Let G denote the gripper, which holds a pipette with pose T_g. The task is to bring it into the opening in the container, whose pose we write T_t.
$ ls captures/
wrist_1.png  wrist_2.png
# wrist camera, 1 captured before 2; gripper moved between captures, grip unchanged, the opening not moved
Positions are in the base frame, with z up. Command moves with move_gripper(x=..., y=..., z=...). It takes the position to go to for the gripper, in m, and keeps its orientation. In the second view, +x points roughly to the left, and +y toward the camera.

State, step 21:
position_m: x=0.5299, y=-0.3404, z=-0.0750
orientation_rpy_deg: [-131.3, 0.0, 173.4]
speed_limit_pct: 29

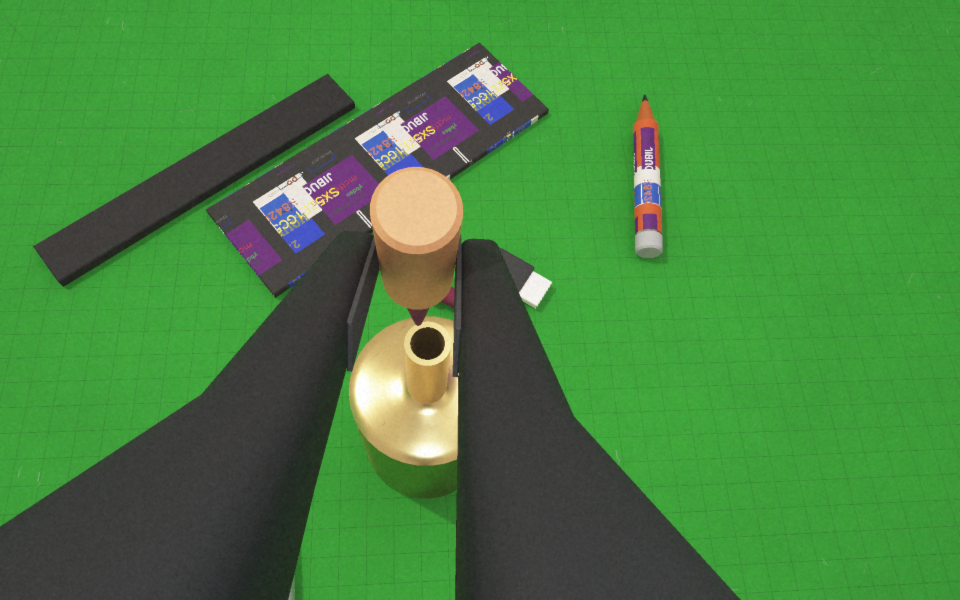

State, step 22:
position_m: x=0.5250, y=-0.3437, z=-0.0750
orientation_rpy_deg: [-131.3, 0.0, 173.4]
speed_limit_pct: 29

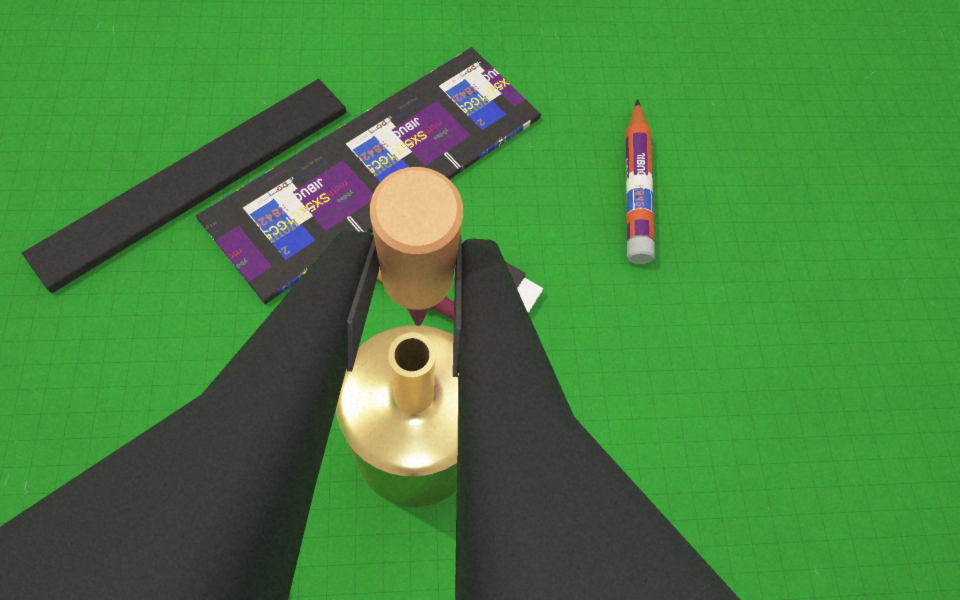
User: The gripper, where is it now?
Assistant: x=0.5250, y=-0.3437, z=-0.0750
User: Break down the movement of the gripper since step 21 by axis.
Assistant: x=-0.0049, y=-0.0033, z=0.0000
